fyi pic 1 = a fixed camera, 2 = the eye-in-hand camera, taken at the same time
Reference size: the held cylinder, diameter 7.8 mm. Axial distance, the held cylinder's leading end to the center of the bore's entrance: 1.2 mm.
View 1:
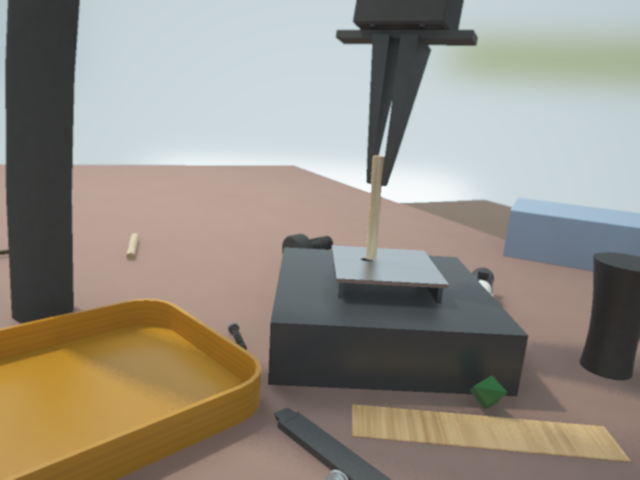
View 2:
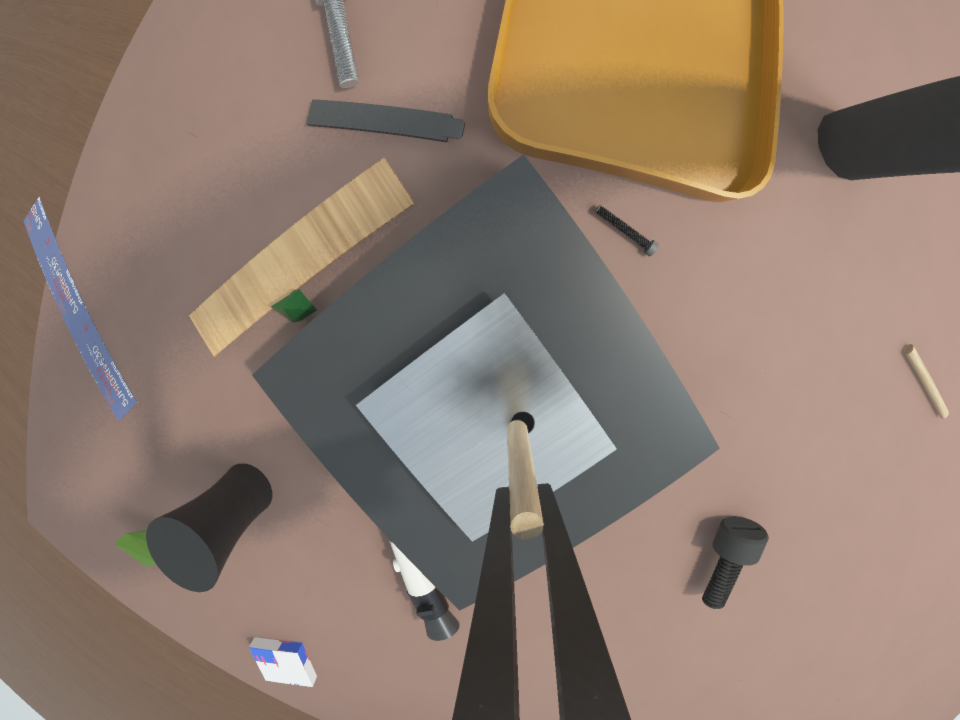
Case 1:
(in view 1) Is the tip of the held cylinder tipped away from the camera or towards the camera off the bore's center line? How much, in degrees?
1° away

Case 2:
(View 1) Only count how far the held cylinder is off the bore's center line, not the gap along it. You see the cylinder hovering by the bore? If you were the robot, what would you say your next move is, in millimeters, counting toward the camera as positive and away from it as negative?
+1 mm

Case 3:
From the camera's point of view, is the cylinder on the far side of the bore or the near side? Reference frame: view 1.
The far side

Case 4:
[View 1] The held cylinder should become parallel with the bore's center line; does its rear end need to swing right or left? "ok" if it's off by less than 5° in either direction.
ok

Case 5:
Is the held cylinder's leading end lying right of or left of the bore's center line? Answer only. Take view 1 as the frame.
right

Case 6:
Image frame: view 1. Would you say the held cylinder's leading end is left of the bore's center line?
no

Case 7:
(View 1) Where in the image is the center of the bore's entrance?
(366, 259)

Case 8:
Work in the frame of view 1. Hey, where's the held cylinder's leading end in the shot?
(371, 257)

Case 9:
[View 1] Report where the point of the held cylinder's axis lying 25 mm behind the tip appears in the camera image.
(373, 223)

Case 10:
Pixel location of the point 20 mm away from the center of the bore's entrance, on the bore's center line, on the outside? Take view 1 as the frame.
(369, 232)

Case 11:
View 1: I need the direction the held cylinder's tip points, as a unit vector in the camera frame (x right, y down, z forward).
[-0.04, 0.96, 0.29]

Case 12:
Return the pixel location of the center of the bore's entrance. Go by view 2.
(522, 423)

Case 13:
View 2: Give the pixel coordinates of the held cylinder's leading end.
(516, 430)

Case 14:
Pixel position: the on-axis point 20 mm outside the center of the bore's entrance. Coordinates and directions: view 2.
(525, 443)

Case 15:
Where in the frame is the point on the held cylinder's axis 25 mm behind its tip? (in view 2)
(519, 454)

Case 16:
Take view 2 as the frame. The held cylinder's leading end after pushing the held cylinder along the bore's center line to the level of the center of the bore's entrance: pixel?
(516, 429)

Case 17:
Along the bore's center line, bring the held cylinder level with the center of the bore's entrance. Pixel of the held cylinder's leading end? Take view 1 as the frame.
(370, 259)

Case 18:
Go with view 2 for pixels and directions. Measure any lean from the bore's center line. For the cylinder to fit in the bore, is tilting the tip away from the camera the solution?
No

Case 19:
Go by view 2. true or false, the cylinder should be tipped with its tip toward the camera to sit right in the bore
true
